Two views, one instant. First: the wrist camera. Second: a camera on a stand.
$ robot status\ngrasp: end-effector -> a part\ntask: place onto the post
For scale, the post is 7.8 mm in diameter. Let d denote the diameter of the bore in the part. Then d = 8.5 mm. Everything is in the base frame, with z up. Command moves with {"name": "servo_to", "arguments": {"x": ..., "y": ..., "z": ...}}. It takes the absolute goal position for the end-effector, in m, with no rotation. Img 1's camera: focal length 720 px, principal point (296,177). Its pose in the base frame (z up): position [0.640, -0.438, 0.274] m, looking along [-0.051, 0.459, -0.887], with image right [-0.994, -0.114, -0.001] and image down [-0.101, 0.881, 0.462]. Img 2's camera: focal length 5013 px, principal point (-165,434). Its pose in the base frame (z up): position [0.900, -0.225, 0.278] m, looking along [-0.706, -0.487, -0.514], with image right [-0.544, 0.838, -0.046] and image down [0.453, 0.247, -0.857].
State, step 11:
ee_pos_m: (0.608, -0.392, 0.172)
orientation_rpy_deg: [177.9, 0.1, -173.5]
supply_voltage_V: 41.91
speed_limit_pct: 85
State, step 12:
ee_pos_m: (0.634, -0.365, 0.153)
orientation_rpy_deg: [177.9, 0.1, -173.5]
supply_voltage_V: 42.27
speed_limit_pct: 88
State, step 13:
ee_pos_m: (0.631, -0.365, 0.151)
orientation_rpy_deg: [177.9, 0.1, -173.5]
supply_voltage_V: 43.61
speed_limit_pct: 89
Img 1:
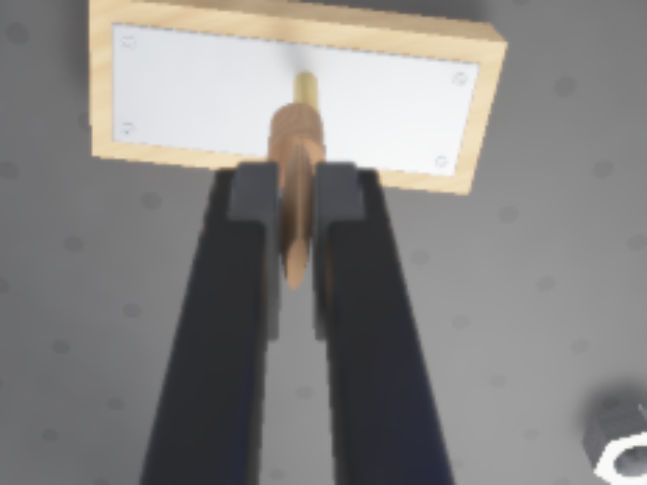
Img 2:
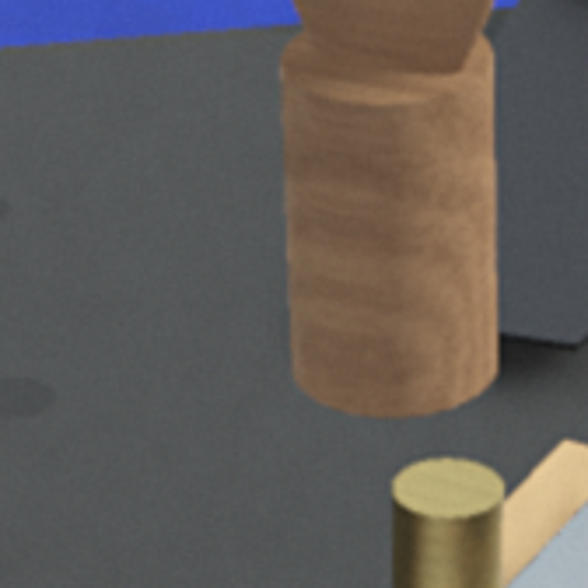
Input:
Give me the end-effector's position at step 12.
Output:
(0.634, -0.365, 0.153)

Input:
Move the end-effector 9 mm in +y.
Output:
{"name": "servo_to", "arguments": {"x": 0.631, "y": -0.356, "z": 0.151}}

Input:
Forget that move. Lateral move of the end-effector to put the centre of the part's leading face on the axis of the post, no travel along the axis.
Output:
{"name": "servo_to", "arguments": {"x": 0.628, "y": -0.362, "z": 0.151}}
